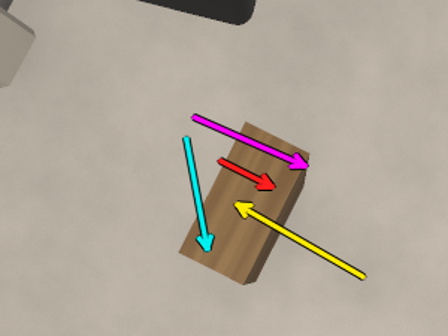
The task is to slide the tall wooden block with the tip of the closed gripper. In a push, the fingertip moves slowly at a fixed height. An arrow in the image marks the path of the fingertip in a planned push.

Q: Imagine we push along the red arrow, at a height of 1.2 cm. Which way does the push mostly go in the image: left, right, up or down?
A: right

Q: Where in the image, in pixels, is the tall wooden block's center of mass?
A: [251, 214]

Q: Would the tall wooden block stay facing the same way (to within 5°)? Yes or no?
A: No
